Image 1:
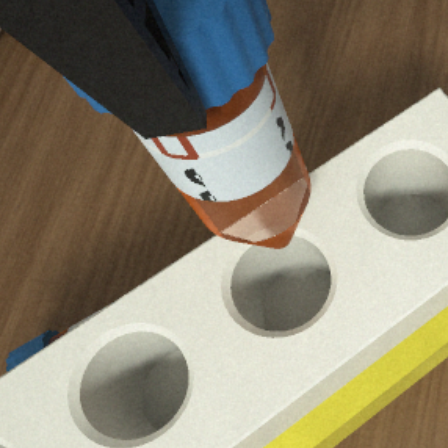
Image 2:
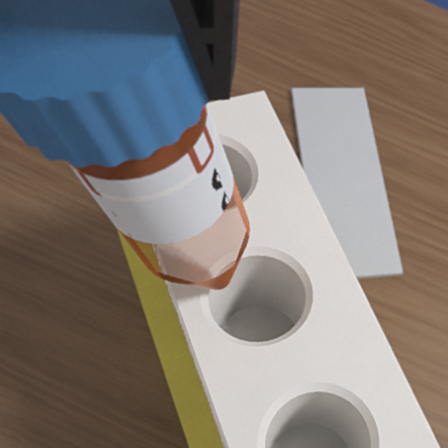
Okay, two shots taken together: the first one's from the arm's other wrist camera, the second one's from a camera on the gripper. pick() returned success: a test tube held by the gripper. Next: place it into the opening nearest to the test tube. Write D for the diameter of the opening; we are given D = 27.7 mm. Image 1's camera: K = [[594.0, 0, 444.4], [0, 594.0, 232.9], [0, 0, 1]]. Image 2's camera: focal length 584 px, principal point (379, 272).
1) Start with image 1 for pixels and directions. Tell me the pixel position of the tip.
(279, 238)
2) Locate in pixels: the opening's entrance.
(279, 280)
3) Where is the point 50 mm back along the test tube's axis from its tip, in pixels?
(218, 126)
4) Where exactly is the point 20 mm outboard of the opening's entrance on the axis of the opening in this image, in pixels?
(261, 261)
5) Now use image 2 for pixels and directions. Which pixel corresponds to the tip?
(218, 279)
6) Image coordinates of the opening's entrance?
(257, 294)
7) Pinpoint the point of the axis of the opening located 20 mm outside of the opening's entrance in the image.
(256, 260)
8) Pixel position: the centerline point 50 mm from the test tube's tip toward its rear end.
(159, 169)
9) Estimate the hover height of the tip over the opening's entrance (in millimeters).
3.4 mm
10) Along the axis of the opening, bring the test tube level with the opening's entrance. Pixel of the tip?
(219, 284)
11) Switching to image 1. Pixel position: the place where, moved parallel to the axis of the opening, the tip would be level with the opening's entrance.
(282, 241)
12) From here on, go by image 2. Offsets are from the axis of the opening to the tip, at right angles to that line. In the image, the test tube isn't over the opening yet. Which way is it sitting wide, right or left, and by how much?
Left, 10.3 mm
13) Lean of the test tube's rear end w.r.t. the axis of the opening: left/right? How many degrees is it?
Left, 10°
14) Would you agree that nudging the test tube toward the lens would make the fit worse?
No
